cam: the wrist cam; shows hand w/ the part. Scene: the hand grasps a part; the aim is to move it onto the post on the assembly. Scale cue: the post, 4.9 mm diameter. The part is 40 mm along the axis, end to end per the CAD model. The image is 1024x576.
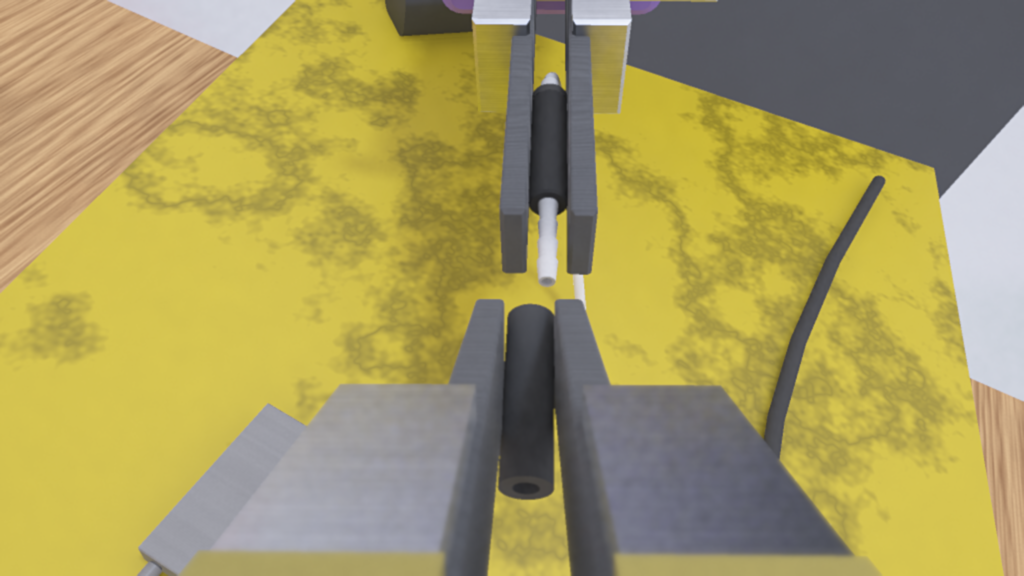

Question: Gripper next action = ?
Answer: Move the part 3.4 mm right and 2.0 mm closer to the camera. Then slide it straight on.
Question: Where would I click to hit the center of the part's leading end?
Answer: (531, 317)
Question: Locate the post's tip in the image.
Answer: (546, 281)
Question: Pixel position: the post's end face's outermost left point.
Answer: (538, 281)
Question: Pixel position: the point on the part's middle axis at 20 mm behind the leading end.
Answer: (528, 396)
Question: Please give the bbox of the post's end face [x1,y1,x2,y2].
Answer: [538, 276, 555, 286]
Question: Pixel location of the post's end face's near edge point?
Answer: (547, 276)
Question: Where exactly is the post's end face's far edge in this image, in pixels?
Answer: (546, 286)
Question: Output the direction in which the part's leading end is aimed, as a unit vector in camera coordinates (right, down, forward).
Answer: [0.04, -0.77, 0.63]
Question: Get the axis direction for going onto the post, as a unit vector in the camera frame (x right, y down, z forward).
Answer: [0.04, -0.78, 0.62]
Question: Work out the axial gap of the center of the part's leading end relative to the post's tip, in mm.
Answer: 8.7
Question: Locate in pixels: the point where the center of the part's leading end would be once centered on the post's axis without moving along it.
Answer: (546, 312)
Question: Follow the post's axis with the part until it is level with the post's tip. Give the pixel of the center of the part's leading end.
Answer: (532, 286)
